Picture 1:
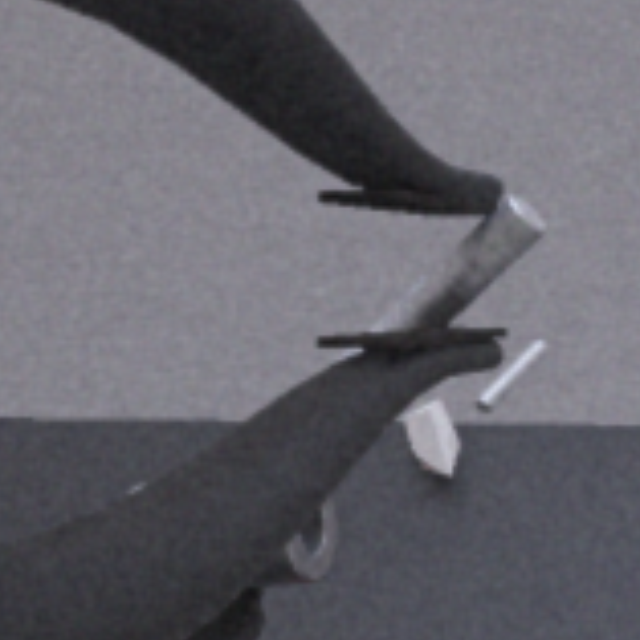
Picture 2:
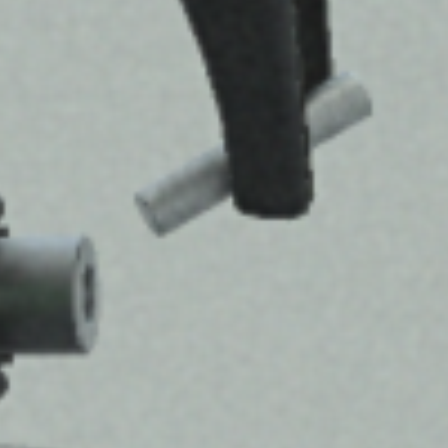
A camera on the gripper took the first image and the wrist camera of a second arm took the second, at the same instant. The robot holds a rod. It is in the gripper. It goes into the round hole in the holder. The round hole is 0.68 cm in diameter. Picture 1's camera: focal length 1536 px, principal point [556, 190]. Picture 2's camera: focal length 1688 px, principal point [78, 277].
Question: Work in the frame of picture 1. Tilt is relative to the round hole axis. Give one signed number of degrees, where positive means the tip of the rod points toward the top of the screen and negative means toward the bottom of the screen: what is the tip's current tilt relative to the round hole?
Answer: -34
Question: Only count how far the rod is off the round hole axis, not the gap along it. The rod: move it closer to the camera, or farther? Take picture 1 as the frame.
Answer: Closer
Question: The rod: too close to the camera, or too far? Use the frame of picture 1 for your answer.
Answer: Too far
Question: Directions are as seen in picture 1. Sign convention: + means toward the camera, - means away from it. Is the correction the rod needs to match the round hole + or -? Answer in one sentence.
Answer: The correction is +.
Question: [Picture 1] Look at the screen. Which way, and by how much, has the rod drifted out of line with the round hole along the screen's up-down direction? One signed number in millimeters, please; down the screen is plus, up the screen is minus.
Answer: -16.7 mm
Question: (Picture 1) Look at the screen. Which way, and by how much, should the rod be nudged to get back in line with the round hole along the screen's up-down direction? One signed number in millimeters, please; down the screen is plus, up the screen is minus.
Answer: +16.7 mm
